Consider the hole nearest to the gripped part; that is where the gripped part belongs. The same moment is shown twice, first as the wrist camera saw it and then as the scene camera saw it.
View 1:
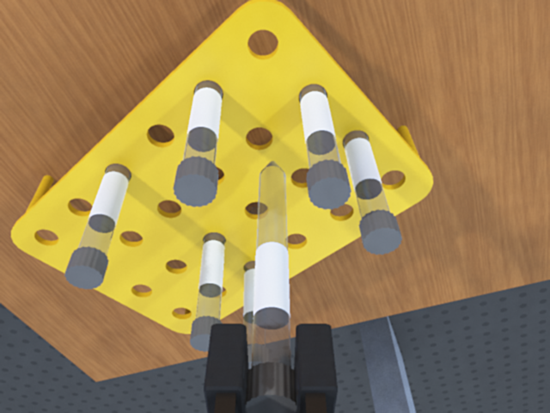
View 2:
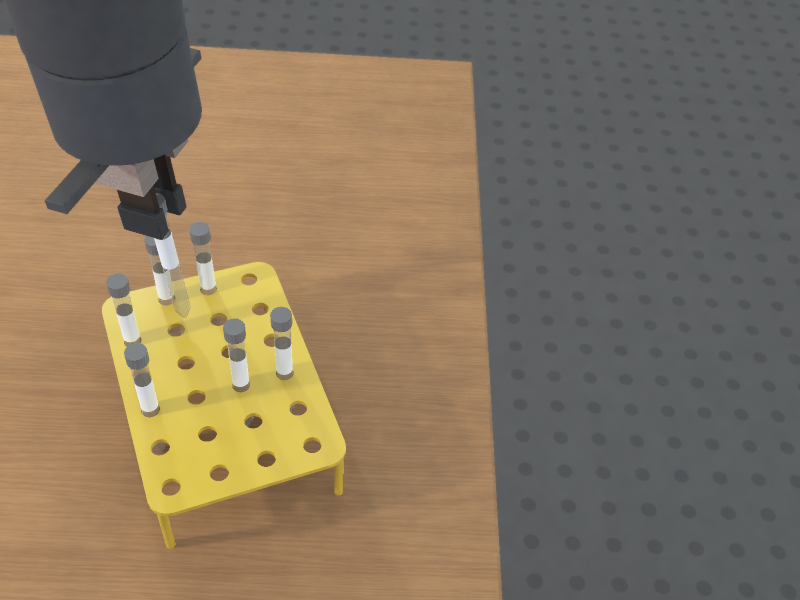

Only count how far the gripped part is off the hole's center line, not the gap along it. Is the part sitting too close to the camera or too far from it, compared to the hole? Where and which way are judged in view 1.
Too far
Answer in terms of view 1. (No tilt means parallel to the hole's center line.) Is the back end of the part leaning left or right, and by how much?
Left, 2°
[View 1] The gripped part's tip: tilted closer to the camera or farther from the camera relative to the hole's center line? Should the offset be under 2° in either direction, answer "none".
farther
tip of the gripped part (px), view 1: (272, 163)
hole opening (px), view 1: (259, 138)
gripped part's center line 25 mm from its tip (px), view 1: (272, 206)
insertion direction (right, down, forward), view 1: [-0.03, -0.67, 0.74]
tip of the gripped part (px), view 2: (185, 316)
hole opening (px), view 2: (176, 330)
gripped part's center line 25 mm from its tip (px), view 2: (177, 289)
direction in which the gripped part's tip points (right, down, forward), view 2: [0.00, 0.64, 0.76]
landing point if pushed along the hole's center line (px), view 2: (186, 326)
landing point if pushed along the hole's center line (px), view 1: (271, 148)
